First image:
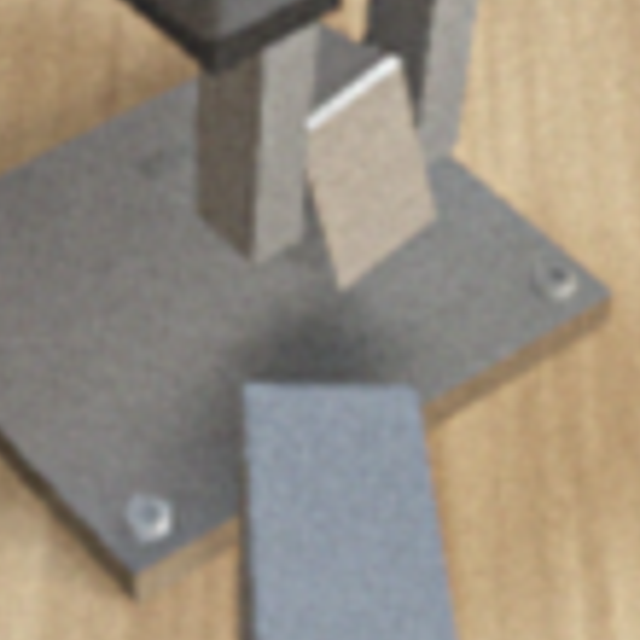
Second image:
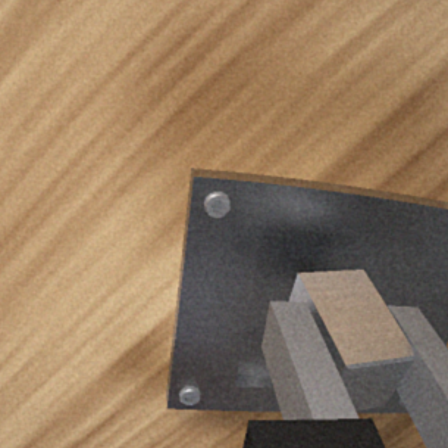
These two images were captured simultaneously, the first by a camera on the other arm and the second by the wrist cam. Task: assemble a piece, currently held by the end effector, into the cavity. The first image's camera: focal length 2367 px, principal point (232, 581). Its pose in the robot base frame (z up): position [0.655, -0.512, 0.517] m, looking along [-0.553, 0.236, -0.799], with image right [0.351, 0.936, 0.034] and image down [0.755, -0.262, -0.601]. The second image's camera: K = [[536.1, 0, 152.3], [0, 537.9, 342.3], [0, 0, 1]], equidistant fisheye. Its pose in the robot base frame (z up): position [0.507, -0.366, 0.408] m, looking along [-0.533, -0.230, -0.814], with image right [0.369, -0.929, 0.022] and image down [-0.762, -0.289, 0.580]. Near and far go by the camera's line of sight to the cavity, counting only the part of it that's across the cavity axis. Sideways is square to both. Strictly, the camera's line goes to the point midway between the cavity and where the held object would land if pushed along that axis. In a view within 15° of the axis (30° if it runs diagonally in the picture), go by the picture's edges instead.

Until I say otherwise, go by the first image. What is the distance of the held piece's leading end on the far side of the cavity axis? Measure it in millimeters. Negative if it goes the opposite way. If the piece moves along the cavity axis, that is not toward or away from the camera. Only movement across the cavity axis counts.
-20
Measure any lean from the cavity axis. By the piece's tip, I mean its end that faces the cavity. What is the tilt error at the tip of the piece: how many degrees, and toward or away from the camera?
3° toward the camera
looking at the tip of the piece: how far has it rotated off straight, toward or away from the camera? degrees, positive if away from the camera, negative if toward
-3°
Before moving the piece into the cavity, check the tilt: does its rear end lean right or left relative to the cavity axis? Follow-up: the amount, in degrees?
left, 16 degrees
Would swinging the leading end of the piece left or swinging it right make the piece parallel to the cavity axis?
left
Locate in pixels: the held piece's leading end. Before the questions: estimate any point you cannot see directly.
(347, 231)
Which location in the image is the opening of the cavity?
(231, 176)
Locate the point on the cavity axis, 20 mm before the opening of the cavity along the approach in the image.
(237, 56)
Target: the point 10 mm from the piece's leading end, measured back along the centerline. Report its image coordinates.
(330, 168)
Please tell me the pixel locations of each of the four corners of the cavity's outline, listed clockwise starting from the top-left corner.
(130, 165), (243, 108), (333, 187), (218, 248)
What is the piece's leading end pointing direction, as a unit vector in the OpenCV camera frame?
[0.24, 0.63, 0.74]
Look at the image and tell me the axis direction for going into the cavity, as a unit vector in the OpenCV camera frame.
[-0.03, 0.60, 0.80]
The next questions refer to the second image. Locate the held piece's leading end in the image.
(320, 297)
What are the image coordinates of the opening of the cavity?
(276, 358)
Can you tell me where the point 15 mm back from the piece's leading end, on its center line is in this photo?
(349, 350)
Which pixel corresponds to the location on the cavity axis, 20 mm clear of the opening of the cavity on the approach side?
(294, 413)
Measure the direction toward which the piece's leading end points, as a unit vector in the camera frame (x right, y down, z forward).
[-0.18, -0.74, 0.65]
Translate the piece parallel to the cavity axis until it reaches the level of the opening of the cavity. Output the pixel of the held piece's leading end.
(306, 271)
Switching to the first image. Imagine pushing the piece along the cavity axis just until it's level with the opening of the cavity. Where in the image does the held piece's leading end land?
(341, 296)
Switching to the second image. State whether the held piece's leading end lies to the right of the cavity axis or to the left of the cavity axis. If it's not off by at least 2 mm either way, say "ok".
right
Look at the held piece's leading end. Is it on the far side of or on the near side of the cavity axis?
near side
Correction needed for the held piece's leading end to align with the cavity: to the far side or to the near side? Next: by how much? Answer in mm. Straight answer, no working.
far side, 20 mm
